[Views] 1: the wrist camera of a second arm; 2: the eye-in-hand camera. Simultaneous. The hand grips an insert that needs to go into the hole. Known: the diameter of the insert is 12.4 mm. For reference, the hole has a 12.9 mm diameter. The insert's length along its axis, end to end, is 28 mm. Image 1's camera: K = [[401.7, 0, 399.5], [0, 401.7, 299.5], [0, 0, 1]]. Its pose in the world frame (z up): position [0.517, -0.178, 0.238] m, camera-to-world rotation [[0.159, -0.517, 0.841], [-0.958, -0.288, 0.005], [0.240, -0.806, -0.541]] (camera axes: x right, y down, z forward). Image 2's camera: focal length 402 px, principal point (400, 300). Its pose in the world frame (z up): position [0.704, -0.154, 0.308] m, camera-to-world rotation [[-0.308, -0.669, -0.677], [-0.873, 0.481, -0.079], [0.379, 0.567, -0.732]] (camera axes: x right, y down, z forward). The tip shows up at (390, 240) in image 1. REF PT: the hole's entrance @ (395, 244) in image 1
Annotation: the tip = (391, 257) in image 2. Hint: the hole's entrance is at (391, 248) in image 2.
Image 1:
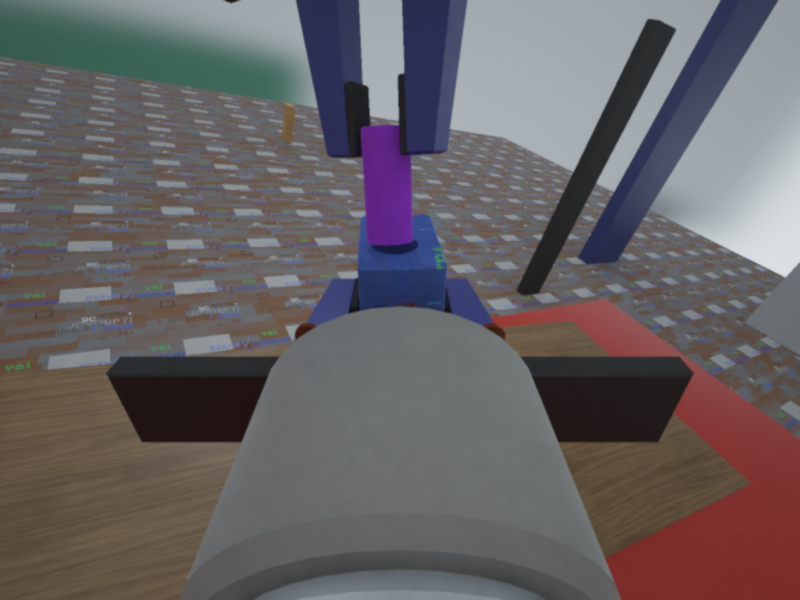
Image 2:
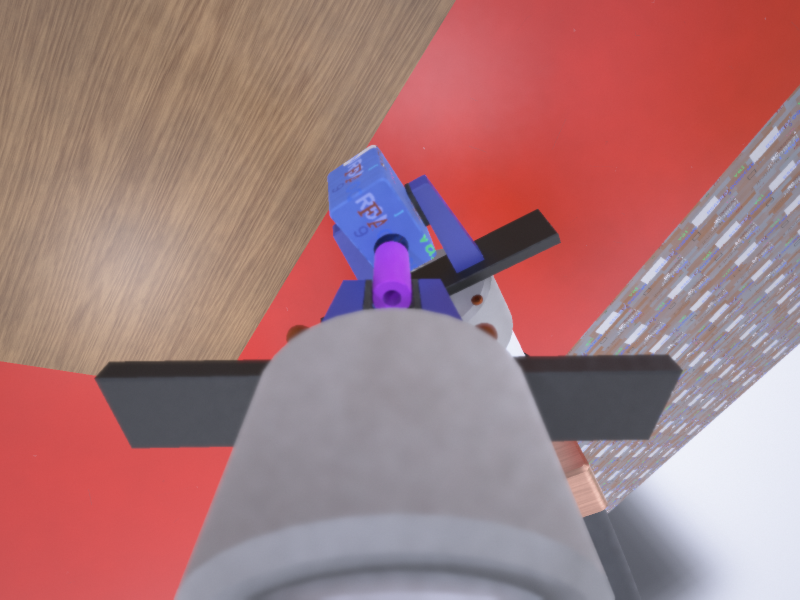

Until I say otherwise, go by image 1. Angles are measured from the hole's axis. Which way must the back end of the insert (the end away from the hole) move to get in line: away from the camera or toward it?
Toward it

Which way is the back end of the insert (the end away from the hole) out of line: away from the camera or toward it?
Away from the camera

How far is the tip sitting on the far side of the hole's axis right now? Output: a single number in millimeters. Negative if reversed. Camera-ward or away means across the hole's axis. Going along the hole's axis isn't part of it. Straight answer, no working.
-2.1

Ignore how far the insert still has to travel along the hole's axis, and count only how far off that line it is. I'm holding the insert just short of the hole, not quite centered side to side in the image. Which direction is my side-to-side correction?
Rightward.

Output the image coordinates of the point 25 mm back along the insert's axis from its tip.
(386, 141)

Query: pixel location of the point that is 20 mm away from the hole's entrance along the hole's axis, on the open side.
(394, 171)

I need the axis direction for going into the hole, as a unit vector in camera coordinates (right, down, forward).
[0.00, 0.85, 0.52]

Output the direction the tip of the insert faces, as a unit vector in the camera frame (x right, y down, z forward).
[0.03, 0.95, 0.32]

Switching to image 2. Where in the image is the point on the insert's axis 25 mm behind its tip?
(392, 292)

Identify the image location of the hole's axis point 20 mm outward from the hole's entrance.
(399, 283)

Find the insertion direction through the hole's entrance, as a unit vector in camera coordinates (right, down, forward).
[-0.15, -0.67, 0.73]

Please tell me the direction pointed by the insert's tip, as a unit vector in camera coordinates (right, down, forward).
[-0.02, -0.53, 0.85]

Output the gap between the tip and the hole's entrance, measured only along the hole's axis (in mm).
2.0 mm

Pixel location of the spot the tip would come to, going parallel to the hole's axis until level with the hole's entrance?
(390, 254)

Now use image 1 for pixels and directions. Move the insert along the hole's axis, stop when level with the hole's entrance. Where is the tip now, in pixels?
(390, 247)
